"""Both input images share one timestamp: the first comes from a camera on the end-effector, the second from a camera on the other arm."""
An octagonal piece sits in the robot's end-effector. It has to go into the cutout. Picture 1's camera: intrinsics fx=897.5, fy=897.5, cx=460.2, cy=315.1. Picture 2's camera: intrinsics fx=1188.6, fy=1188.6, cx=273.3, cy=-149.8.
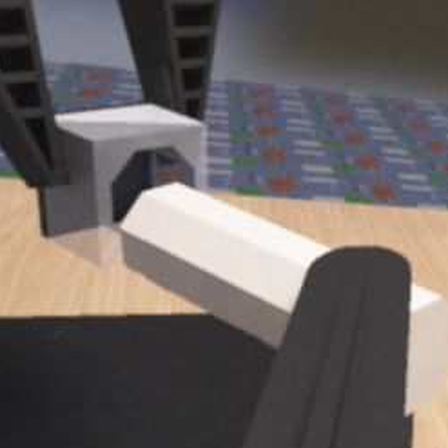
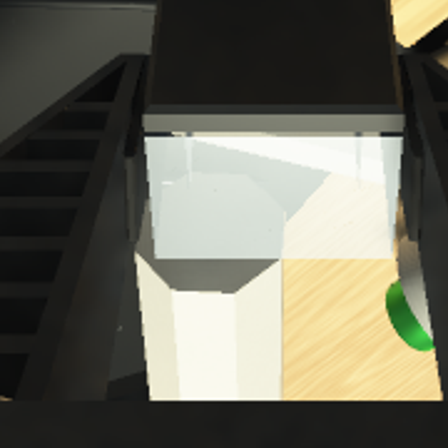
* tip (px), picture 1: [164, 233]
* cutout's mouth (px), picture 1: [155, 195]
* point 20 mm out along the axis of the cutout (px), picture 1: [212, 220]
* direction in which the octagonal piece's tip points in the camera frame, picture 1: [-0.78, -0.34, 0.52]
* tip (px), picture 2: [211, 229]
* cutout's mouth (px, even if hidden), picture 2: [273, 166]
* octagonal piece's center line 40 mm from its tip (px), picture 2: [218, 394]
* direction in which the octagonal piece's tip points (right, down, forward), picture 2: [0.00, -0.83, -0.56]
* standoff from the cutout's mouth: 15.5 mm
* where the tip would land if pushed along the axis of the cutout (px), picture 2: [207, 153]
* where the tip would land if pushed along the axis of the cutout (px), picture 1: [121, 212]

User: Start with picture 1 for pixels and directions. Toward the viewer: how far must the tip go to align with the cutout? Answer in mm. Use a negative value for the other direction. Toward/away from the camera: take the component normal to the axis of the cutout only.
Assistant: -6.1

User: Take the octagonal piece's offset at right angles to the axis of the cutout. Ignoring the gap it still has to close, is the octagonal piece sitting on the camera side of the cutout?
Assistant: Yes

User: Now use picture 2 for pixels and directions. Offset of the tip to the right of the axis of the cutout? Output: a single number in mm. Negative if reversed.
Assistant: -8.6

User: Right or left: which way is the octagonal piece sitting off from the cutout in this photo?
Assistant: left
